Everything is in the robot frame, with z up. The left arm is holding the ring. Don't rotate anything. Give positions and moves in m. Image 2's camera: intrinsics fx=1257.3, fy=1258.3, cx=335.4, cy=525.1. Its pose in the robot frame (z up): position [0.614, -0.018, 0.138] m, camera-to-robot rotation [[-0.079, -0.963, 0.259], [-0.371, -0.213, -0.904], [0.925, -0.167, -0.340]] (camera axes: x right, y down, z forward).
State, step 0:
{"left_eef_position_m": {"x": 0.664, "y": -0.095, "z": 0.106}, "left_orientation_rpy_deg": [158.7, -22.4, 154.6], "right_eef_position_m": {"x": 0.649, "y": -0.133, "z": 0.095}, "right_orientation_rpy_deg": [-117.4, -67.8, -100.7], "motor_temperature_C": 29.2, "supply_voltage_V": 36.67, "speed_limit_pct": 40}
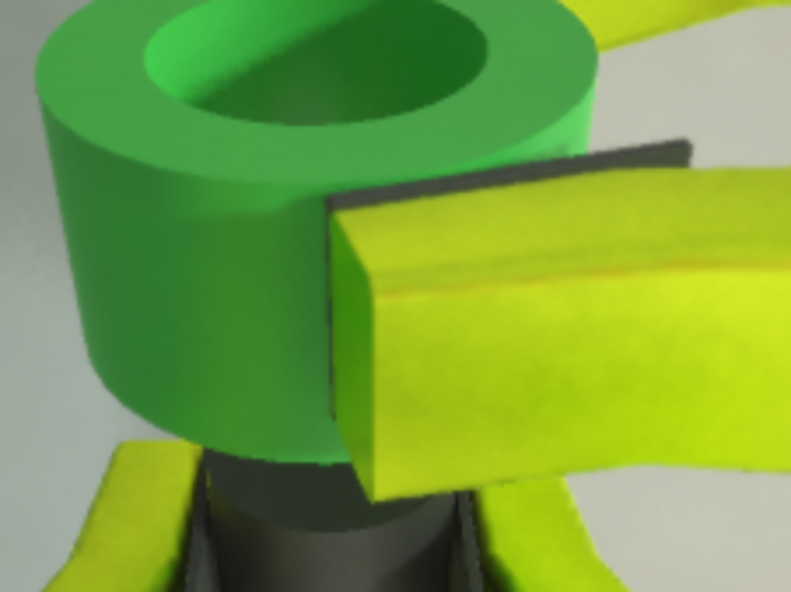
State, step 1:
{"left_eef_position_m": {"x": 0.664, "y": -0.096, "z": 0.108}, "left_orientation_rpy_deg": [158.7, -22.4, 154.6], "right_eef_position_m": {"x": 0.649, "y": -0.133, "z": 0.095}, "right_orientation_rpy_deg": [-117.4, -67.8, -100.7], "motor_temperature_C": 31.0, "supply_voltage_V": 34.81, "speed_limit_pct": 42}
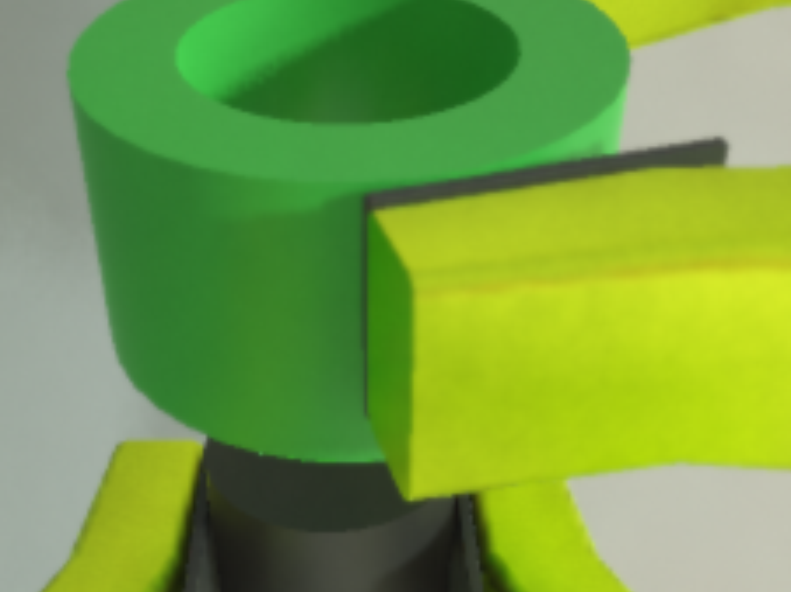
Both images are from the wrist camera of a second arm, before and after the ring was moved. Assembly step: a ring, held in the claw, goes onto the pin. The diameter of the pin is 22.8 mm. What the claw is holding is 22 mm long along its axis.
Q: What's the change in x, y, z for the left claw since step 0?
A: {"x": 0.000, "y": -0.001, "z": 0.002}
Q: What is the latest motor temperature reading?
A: 31.0 C
